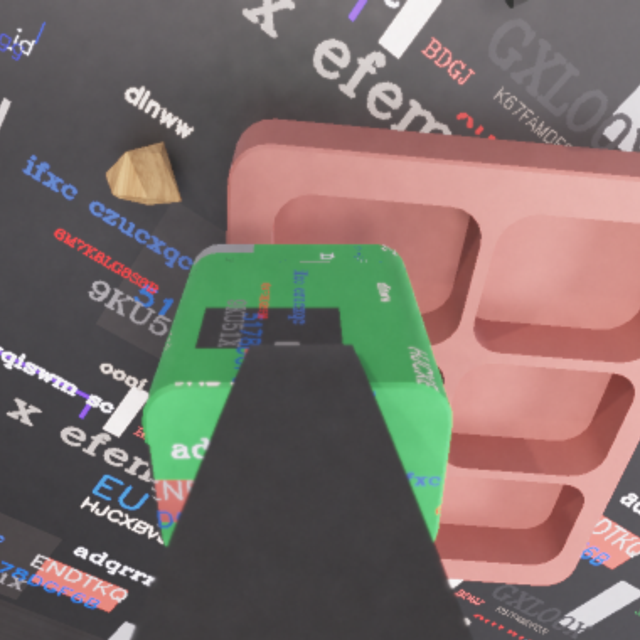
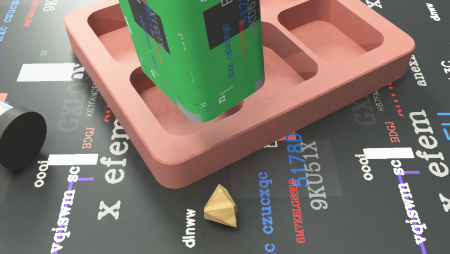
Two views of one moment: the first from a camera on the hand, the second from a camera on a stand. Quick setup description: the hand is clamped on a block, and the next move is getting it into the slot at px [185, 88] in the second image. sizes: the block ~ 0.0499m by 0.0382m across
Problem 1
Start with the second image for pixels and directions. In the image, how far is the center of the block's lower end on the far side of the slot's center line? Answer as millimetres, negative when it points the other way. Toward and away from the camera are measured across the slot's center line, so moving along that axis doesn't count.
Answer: -17.1
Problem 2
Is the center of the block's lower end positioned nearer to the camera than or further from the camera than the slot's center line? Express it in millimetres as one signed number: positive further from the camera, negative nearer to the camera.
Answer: -17.1
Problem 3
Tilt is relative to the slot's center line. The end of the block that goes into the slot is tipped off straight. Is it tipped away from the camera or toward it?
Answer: away
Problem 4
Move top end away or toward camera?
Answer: away
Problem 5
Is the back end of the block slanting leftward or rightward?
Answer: It slants leftward.
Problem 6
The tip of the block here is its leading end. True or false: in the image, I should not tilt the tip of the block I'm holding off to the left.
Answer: False
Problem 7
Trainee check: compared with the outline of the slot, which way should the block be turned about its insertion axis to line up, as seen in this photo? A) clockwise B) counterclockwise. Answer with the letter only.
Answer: A
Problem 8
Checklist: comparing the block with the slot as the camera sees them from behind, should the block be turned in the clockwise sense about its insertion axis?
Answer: Yes
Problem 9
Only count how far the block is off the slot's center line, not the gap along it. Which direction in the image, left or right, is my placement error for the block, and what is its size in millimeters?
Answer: Right, 8.1 mm
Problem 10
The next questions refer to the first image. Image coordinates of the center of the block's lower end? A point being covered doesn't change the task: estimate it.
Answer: (298, 319)
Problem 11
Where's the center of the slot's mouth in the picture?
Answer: (370, 276)
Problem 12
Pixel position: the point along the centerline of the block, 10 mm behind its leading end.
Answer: (298, 337)
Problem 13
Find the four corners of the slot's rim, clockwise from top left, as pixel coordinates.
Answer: (274, 191), (489, 210), (453, 349), (266, 334)
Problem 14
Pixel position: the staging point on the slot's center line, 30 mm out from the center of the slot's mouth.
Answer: (377, 337)
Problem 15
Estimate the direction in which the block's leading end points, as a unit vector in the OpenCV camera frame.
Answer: [0.00, -0.54, 0.84]
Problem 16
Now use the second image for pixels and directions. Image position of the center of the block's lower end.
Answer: (201, 73)
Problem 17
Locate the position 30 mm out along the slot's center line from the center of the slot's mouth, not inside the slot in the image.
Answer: (181, 41)
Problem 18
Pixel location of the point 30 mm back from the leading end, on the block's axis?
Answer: (190, 18)
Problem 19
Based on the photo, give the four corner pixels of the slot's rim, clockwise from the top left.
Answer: (123, 72), (195, 44), (251, 105), (172, 142)
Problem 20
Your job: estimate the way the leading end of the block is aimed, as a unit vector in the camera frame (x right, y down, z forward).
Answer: [0.11, 0.61, 0.78]
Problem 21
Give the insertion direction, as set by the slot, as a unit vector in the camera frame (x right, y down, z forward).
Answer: [0.00, 0.66, 0.75]
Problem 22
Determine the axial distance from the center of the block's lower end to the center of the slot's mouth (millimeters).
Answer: 25.3 mm
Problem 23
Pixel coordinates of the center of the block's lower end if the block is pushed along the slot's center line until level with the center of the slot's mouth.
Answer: (203, 112)
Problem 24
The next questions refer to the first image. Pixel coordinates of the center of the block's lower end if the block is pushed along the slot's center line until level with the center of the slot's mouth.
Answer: (301, 268)
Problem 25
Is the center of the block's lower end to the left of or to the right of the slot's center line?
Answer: left
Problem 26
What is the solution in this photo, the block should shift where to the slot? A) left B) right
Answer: B
